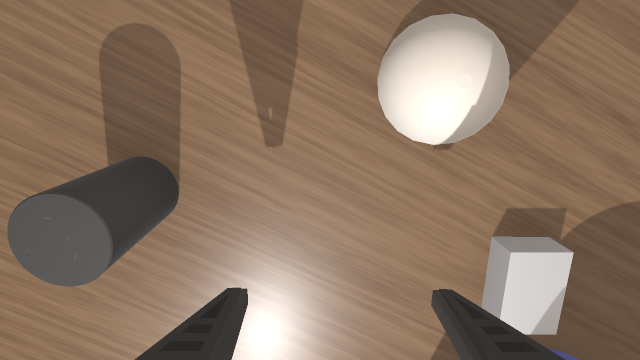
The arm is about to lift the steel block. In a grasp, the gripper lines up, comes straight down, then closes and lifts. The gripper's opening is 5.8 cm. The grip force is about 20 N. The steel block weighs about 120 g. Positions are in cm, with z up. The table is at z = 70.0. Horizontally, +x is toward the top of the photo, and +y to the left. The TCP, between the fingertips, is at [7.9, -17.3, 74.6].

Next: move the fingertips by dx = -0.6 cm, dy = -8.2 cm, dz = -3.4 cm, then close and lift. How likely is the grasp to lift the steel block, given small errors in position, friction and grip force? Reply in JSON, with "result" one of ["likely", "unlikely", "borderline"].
{"result": "likely"}

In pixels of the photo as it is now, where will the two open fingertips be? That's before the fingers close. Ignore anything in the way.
[461, 260] and [597, 261]

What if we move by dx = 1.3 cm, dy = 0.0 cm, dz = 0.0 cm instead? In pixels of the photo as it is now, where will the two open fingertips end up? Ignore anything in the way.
[245, 258] and [434, 260]

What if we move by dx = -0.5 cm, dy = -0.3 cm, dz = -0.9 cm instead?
[263, 294] and [431, 295]

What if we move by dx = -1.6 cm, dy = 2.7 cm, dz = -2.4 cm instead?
[190, 297] and [339, 298]

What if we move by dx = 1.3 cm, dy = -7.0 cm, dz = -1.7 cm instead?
[451, 233] and [610, 235]

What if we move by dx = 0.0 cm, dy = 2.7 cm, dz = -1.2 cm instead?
[175, 276] and [342, 277]

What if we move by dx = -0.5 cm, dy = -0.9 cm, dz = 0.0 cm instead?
[276, 308] and [457, 309]

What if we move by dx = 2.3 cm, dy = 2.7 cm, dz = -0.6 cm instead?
[159, 221] and [344, 223]

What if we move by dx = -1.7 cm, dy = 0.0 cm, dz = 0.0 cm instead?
[250, 342] and [427, 343]
